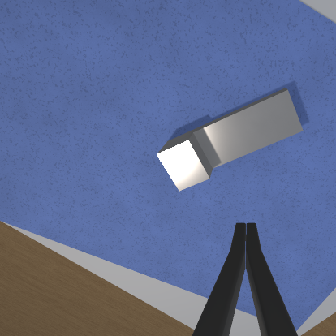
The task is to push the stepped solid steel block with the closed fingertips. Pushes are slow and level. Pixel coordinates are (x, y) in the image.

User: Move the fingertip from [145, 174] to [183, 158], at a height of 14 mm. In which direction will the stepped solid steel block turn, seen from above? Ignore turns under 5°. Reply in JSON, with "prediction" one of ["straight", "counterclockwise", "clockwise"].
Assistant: {"prediction": "straight"}
